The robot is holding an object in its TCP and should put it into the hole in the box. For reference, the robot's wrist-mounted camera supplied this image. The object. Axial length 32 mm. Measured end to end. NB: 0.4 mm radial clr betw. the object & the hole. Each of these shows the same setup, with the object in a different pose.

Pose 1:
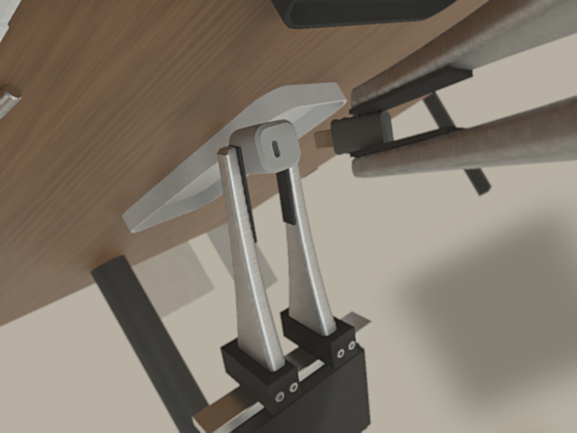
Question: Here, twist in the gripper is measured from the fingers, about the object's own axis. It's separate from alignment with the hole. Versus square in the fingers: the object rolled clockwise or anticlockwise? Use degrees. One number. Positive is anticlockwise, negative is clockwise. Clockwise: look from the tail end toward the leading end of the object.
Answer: 13
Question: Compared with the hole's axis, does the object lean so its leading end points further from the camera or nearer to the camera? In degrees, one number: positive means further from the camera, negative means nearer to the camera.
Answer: 0
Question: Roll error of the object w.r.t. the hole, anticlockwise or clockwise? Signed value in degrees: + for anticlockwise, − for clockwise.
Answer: -6
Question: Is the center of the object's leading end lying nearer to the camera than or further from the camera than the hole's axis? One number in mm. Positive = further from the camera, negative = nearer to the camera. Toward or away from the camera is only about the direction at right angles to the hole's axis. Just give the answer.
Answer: -0.8
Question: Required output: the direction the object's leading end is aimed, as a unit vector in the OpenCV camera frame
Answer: [-0.61, -0.02, 0.80]

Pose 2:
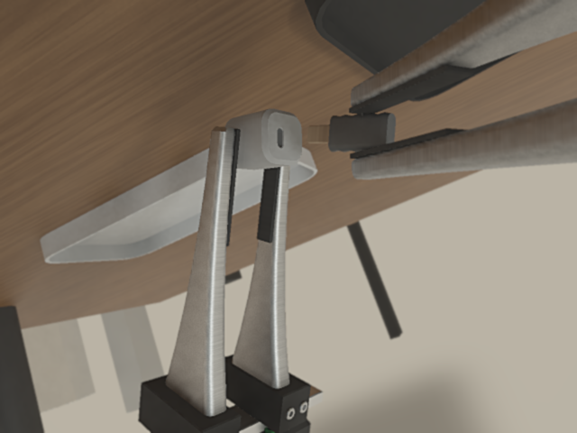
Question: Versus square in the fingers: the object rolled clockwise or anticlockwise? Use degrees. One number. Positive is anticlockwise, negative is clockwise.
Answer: 0
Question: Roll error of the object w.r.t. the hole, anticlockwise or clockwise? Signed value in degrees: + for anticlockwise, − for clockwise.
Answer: 0
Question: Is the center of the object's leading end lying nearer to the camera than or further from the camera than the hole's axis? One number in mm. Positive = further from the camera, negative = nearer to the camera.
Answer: 2.3
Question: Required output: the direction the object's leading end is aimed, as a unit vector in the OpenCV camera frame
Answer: [-0.73, -0.09, 0.67]

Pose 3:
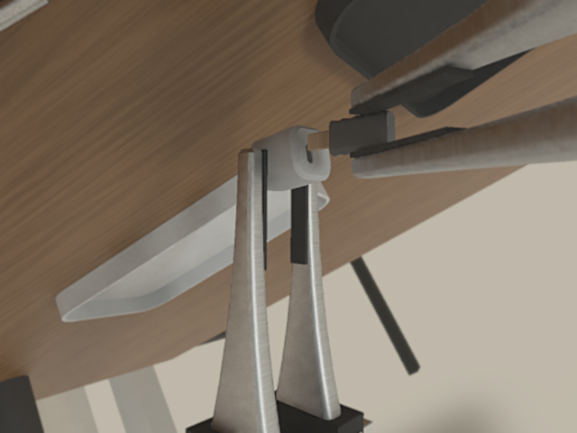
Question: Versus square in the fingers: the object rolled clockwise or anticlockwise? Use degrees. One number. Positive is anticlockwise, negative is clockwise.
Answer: 0
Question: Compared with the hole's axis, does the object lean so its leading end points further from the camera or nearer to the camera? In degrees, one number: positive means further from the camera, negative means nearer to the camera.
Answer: 3
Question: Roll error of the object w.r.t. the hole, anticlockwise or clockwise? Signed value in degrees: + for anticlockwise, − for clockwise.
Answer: 0
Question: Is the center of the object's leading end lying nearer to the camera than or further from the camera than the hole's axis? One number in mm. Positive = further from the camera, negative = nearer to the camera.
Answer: -1.7
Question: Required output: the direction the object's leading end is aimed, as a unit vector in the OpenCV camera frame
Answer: [-0.74, 0.02, 0.68]

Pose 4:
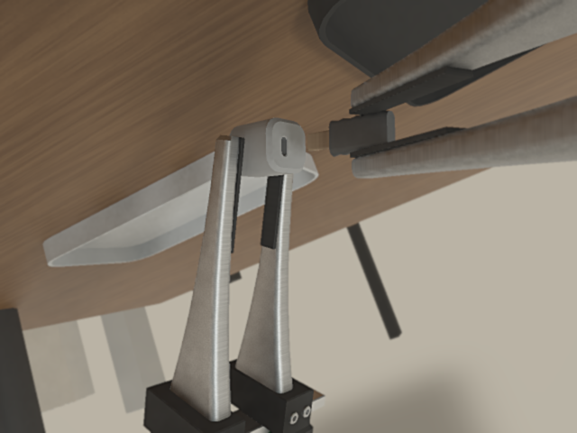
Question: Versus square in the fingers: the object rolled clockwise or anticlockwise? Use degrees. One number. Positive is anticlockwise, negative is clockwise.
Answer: 0
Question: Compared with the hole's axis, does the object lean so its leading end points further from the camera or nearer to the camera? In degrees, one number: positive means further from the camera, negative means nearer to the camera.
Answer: 0
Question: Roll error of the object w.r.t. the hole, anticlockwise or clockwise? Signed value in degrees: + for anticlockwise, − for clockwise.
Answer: 0
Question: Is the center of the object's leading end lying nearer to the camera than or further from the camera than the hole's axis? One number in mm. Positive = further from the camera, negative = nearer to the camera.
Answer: 0.0
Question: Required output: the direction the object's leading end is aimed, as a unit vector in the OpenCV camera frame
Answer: [-0.74, 0.02, 0.68]

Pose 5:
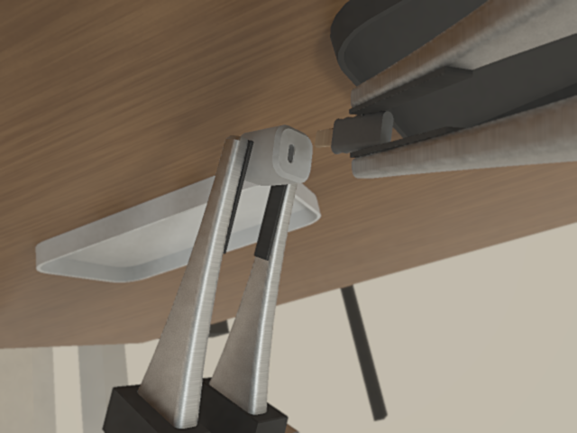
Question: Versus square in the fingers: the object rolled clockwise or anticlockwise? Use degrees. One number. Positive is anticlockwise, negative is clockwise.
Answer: -8
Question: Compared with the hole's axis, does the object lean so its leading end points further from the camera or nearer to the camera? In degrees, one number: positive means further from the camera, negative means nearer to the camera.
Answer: 12
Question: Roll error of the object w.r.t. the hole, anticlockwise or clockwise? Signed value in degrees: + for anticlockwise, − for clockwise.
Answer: 4
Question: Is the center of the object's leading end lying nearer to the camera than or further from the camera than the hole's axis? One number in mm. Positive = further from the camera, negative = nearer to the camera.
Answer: 1.5
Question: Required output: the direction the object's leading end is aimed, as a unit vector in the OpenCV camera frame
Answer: [-0.59, -0.05, 0.81]

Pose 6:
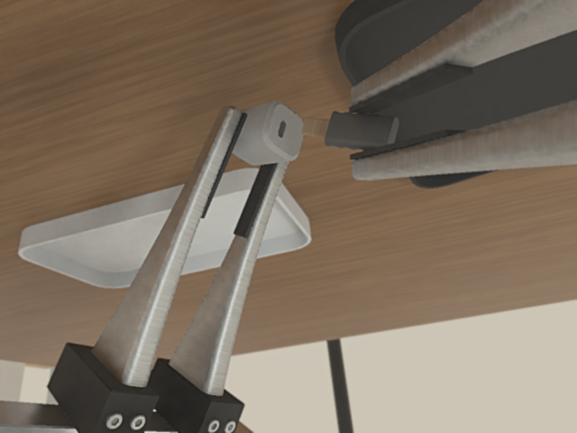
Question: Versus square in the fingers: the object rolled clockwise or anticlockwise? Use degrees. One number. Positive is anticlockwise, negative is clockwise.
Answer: -13
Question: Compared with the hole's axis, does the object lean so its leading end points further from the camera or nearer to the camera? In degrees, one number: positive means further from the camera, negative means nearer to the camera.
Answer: -5
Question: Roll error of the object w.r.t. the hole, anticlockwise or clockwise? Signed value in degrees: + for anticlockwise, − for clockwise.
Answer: 7
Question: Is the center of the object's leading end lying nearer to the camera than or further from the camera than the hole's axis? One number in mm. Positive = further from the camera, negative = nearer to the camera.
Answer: -7.2
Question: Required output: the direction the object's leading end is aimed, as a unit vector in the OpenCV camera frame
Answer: [-0.81, -0.19, 0.55]

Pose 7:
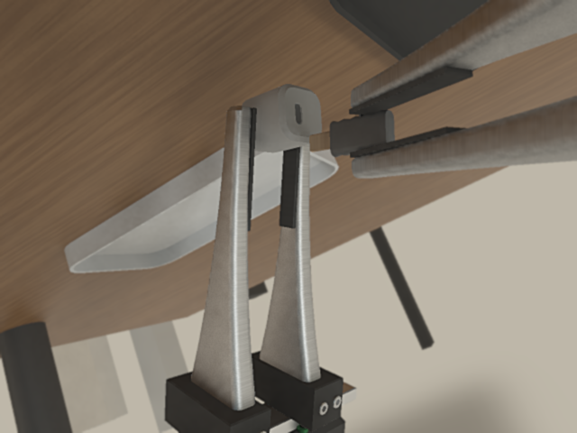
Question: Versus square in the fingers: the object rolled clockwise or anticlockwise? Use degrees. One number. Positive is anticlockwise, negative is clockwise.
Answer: 0
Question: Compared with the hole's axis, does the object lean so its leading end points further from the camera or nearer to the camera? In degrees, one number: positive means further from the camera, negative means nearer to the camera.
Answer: 1
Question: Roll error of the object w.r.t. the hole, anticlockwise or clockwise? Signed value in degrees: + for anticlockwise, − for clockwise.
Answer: 0
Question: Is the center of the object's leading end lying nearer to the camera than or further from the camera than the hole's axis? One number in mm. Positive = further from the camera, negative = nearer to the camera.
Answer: 1.1
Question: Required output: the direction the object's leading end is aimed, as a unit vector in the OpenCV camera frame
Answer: [-0.70, 0.03, 0.71]
